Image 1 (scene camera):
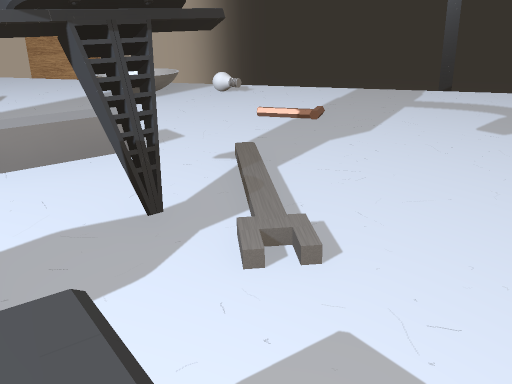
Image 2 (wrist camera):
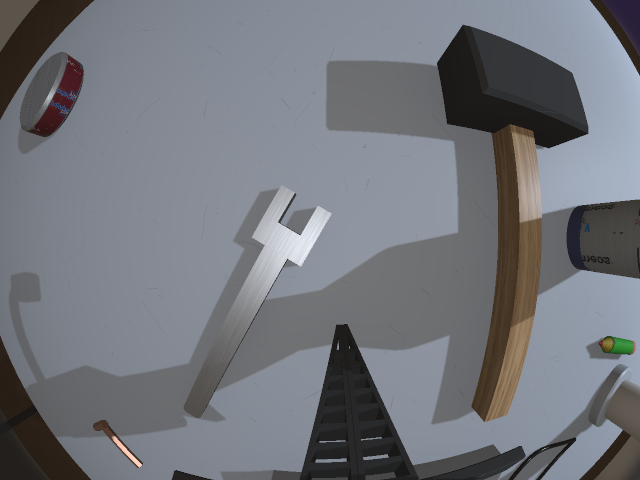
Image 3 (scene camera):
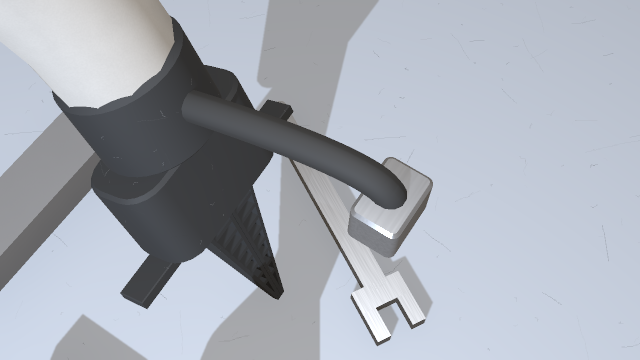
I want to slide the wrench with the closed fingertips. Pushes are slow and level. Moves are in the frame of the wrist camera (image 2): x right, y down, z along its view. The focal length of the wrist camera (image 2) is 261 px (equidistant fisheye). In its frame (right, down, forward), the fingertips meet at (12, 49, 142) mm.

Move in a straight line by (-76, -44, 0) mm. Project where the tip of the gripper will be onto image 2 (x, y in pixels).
(209, 249)

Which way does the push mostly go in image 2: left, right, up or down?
left

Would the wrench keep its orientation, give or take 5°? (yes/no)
no

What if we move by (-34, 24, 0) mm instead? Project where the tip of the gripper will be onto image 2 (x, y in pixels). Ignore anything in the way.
(283, 364)

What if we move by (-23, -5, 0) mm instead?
(300, 318)

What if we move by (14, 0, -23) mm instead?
(373, 341)
